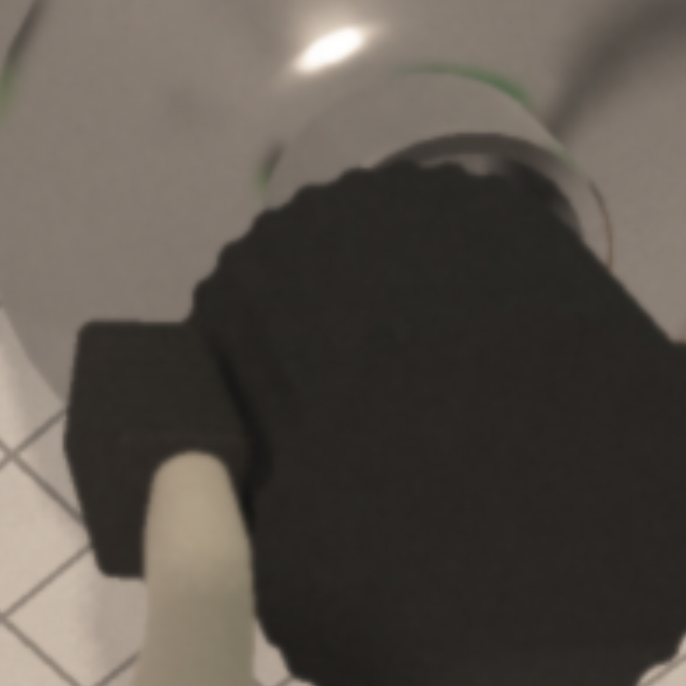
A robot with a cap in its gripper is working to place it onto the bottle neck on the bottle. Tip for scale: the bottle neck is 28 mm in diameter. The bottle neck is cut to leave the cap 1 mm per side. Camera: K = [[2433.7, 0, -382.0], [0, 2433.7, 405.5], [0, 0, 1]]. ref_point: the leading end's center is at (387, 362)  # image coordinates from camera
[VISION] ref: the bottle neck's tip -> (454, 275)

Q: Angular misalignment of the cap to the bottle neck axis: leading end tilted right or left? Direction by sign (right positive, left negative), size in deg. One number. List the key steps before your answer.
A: Leading end at (387, 362)
20 mm back along its center line: (457, 474)
If it were straight, that would be at (457, 474)
The difference has a component of 0.0 px right
At about 13.26 px/mm, that's 0.0 / 13.26 = 0.0 mm
Its back end leans asin(0.0 / 20) = 0° that way
Answer: 0
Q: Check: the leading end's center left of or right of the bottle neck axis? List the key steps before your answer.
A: Leading end at (387, 362), bottle neck at (454, 275)
Gap along the axis ≈ 16.2 mm
Pushed straight on, it lands at (338, 285)
Its miss has a component of 113.7 px left
Scale that way ≈ 11.28 px/mm
Offset = 113.7 / 11.28 = 10.1 mm
Answer: Left
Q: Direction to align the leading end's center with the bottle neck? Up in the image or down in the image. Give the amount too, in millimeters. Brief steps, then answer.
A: Leading end at (387, 362), bottle neck at (454, 275)
Gap along the axis ≈ 16.2 mm
Pushed straight on, it lands at (338, 285)
Its miss has a component of 11.5 px down in the image
Scale that way ≈ 10.46 px/mm
Offset = 11.5 / 10.46 = 1.1 mm
Answer: Up, 1.1 mm
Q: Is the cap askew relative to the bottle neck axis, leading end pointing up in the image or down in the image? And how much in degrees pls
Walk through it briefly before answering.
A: Leading end at (387, 362)
20 mm back along its center line: (457, 474)
If it were straight, that would be at (457, 474)
The difference has a component of 0.0 px down in the image
At about 11.85 px/mm, that's 0.0 / 11.85 = 0.0 mm
Its back end leans asin(0.0 / 20) = 0° that way
Answer: 0°
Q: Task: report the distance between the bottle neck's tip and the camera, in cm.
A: 22.9 cm
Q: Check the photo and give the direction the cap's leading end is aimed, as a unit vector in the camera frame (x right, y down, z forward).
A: [0.02, -0.44, 0.90]
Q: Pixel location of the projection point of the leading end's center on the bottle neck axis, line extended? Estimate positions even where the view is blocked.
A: (511, 351)
